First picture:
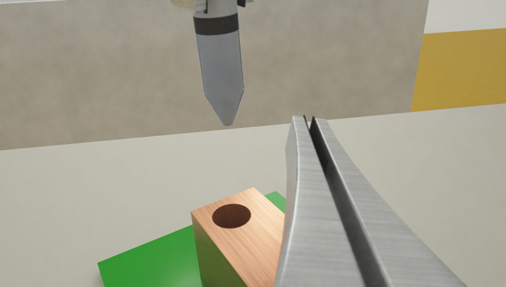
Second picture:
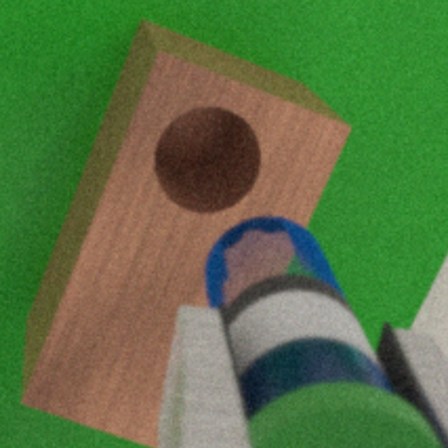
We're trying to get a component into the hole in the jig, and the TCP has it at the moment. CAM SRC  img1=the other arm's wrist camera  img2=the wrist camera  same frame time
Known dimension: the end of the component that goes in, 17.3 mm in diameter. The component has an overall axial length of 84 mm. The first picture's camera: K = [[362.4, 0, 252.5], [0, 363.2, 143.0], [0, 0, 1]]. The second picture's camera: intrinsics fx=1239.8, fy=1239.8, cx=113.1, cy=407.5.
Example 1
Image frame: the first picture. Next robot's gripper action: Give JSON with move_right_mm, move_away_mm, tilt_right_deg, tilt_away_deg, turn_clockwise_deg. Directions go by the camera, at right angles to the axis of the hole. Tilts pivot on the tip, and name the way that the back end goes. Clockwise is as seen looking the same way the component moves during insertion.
{"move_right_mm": -1.9, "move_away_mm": -0.2, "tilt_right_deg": 2, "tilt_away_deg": 2, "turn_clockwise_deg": 0}
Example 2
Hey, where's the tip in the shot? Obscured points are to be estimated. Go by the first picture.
(228,123)
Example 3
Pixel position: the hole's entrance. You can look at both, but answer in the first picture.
(231,215)
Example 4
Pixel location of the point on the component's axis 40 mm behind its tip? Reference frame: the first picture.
(217,34)
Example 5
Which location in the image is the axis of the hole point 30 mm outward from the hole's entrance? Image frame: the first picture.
(227,165)
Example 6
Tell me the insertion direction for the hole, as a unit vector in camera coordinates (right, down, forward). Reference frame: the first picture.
[0.04, 0.89, 0.46]
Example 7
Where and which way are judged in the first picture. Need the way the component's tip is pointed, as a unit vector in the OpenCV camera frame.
[0.07, 0.87, 0.50]
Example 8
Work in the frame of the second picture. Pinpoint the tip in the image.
(254,243)
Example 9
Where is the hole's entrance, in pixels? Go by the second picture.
(207,161)
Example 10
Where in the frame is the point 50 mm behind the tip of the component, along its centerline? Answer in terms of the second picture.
(295,368)
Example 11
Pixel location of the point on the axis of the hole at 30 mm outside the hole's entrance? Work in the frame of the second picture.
(227,200)
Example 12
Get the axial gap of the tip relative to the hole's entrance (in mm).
51.5 mm
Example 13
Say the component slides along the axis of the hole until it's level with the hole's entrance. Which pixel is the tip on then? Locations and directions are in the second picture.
(215,167)
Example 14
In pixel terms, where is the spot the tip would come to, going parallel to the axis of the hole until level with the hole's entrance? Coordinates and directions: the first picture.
(235,214)
